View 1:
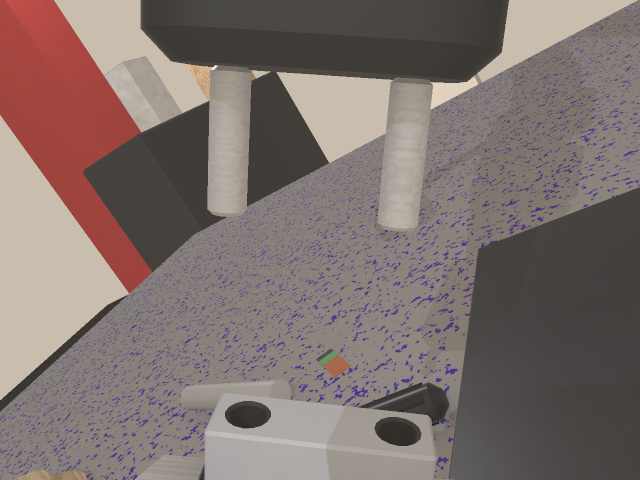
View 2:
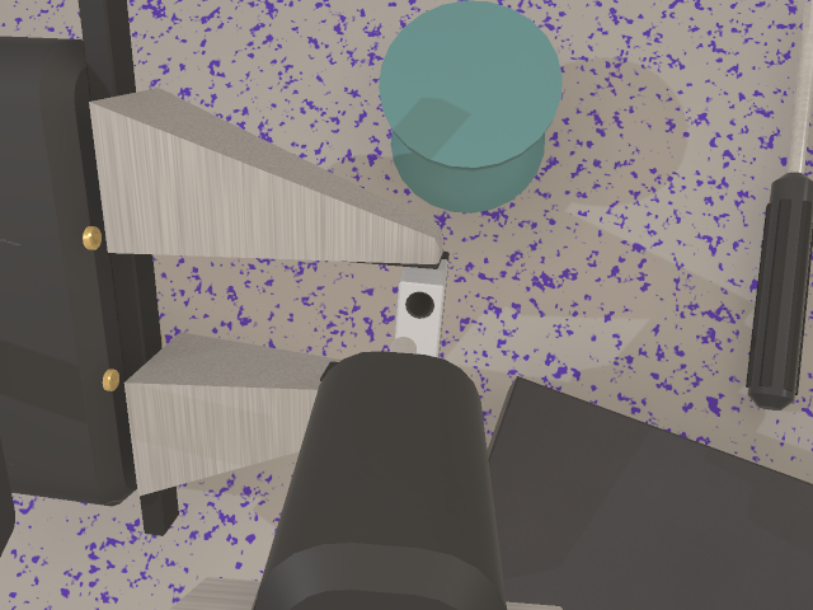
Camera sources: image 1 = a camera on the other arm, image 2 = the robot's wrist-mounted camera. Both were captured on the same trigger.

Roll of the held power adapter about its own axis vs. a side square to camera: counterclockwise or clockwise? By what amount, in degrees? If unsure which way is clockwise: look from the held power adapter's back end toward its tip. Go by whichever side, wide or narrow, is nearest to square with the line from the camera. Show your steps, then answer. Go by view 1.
Across its tip, its midline runs from (208, 212) to (416, 229)
Square to the camera, that would run from (206, 213) to (415, 227)
So it's rolled about 5° clockwise
Answer: Clockwise, 5 deg
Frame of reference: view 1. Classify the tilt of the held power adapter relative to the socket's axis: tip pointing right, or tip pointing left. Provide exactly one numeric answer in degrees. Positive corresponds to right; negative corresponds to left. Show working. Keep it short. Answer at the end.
Tip at (311, 220)
20 mm back along its center line: (323, 30)
If it were straight, that would be at (323, 29)
The difference has a component of 0.1 px left
At about 9.86 px/mm, that's 0.1 / 9.86 = 0.0 mm
Its back end leans asin(0.0 / 20) = 0° that way
Answer: 0
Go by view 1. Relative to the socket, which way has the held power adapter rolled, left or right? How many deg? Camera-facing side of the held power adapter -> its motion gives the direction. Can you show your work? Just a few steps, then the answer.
Across its tip, its midline runs from (208, 212) to (416, 229)
Matched to the socket, that would run from (208, 212) to (416, 229)
So it's rolled about 0°
Answer: 0 deg
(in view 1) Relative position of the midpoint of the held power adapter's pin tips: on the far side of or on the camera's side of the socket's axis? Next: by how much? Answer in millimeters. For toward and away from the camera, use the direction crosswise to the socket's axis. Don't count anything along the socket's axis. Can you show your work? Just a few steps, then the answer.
View 1: tip at (311, 220), socket at (322, 422)
View 2: tip at (399, 397), socket at (416, 348)
Let g be the gap along the axis, d the offset away from view 1's camera, and s the offset to the right in view 1
s ≈ -3.0 mm
In view 1 it looks 21.2 mm out along the axis: 0.82 g + 0.58 d + 0.01 s = 21.2
In view 2 it looks -1.1 mm across the axis (right is positive): 0.99 d + 0.17 s = -1.1
Solving: g = 26.3 mm, d = -0.6 mm
Answer: Camera's side, 0.6 mm
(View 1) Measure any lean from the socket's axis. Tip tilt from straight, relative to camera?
4° toward the camera.
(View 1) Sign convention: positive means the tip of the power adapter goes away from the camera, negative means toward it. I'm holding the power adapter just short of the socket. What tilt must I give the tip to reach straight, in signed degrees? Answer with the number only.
4
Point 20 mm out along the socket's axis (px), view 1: (333, 274)
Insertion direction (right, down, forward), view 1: [-0.07, 0.95, 0.31]
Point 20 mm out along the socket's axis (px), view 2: (406, 395)
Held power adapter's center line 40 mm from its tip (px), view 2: (386, 560)
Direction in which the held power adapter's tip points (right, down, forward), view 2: [0.03, -0.37, 0.93]
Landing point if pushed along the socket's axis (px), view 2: (413, 334)
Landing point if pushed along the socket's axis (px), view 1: (298, 423)
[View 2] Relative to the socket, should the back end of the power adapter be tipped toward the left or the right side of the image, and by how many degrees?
Toward the left side, 4 degrees
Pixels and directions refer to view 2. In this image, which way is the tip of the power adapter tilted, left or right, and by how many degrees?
Left, 4 degrees
